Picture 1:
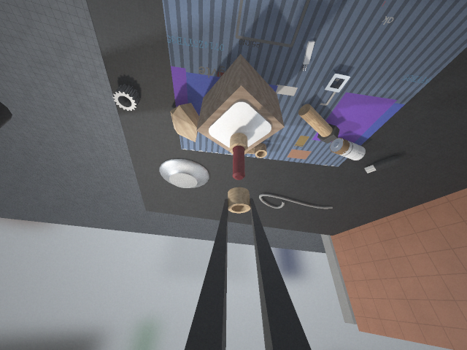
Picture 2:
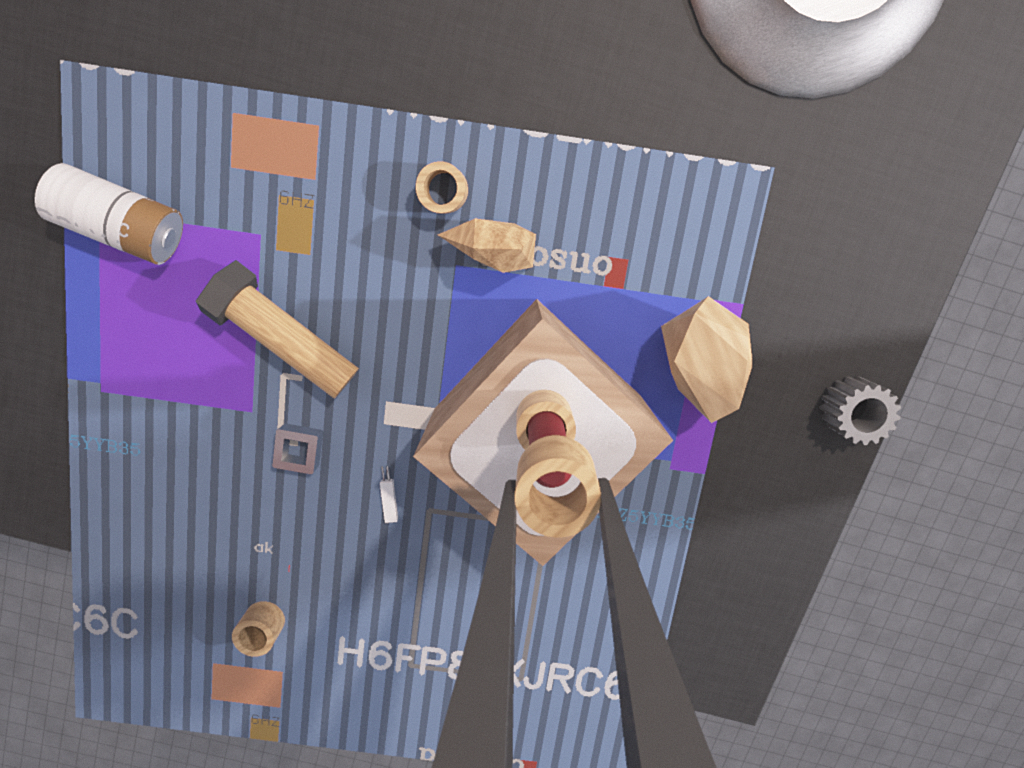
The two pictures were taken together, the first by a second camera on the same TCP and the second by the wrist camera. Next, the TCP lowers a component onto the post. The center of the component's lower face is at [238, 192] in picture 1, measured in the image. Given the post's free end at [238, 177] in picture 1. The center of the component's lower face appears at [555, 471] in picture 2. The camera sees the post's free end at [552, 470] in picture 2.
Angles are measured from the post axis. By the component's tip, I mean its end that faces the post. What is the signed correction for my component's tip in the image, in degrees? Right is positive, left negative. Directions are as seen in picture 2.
-2°

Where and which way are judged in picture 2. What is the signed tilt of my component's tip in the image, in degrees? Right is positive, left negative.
2°

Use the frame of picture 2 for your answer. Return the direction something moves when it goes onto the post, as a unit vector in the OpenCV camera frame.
[0.00, -0.24, 0.97]

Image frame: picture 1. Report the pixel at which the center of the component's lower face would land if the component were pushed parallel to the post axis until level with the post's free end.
[238, 180]

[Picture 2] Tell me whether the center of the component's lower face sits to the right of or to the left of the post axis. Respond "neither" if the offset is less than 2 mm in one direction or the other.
neither

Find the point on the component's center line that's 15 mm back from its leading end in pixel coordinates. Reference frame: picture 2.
[557, 494]

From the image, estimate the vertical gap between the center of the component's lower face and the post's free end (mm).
14.3 mm

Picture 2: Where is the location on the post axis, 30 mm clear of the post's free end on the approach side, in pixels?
[559, 514]

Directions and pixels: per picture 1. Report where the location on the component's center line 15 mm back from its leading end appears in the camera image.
[239, 206]

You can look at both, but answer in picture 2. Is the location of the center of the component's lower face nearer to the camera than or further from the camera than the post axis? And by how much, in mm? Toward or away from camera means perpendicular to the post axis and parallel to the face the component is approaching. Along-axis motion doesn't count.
Nearer, 5.1 mm

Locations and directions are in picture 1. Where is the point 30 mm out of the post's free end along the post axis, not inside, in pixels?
[238, 204]

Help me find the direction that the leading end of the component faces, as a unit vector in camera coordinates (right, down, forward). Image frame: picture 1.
[0.00, -0.81, 0.59]

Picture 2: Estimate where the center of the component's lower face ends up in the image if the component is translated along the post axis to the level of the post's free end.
[552, 453]

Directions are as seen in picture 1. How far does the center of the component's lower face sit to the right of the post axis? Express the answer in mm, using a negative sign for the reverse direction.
-0.3
